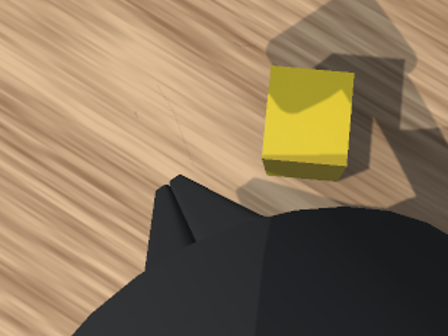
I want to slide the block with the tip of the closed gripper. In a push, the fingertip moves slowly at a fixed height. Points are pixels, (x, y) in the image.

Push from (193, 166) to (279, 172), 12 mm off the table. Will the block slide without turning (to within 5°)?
No
